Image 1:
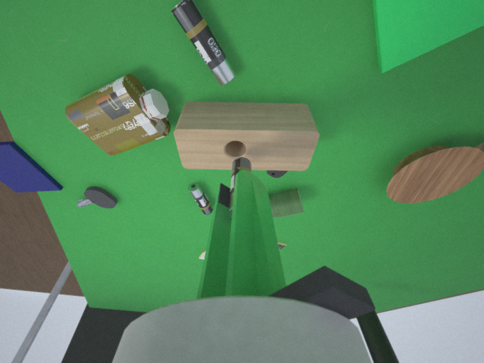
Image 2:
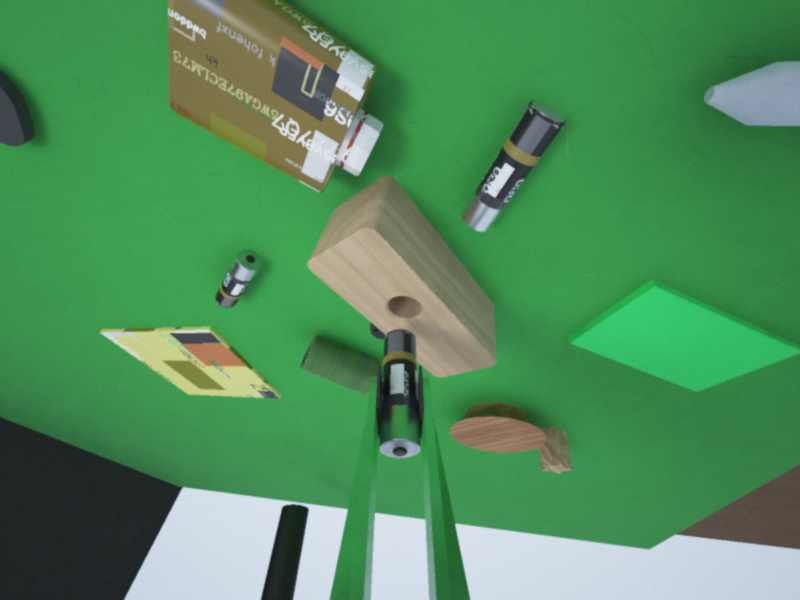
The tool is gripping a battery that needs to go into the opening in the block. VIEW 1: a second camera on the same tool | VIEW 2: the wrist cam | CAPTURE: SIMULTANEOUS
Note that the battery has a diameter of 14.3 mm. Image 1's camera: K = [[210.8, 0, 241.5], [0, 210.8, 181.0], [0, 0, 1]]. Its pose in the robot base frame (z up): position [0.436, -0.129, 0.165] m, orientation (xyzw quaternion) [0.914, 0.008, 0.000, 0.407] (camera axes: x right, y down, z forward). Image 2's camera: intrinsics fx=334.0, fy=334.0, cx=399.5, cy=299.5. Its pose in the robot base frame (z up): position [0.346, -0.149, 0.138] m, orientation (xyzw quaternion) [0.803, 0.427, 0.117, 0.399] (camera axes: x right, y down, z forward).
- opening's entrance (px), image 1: (235, 150)
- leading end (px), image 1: (241, 165)
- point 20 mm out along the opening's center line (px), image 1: (234, 168)
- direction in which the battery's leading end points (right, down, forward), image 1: [0.00, -0.60, 0.80]
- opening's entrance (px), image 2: (404, 309)
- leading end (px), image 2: (399, 339)
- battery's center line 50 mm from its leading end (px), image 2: (399, 449)
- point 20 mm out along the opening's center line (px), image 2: (397, 345)
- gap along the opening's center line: 1.3 cm
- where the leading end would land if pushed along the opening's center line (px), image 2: (404, 317)
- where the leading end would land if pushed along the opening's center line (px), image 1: (241, 154)

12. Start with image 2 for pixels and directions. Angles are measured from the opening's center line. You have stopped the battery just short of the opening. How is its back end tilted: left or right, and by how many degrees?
Right, 8°

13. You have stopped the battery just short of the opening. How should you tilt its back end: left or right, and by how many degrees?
Left, 8°

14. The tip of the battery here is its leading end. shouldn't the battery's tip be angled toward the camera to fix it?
yes

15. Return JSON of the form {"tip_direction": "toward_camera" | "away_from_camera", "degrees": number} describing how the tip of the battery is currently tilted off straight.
{"tip_direction": "away_from_camera", "degrees": 7}

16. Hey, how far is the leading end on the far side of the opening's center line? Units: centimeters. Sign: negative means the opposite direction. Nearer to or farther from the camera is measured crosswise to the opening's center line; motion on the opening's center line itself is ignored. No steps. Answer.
0.6

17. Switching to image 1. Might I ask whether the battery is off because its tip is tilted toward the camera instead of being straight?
No

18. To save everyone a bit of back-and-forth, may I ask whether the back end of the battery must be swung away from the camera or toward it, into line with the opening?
Away
